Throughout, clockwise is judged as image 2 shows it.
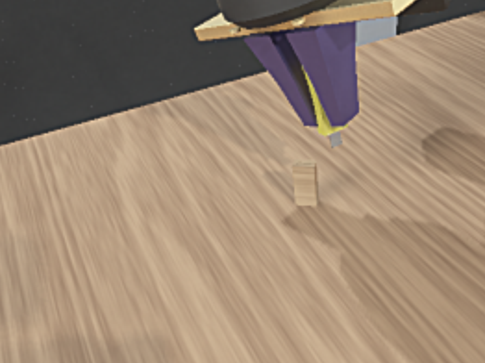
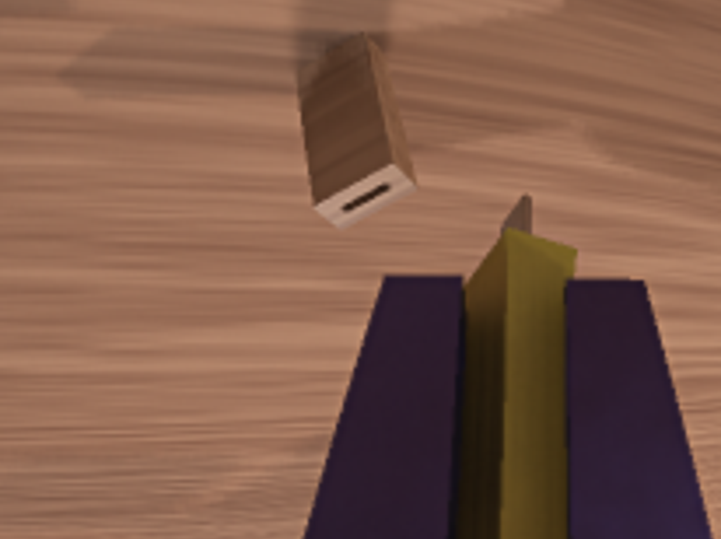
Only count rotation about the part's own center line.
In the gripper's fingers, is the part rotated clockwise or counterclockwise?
clockwise

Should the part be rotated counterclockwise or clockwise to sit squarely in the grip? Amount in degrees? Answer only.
24° counterclockwise
